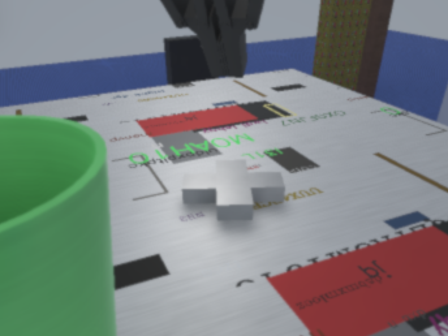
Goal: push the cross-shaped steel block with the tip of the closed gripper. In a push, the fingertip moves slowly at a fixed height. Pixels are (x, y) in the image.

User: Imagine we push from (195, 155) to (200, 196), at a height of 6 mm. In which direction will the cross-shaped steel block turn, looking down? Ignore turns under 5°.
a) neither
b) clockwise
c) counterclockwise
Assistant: c
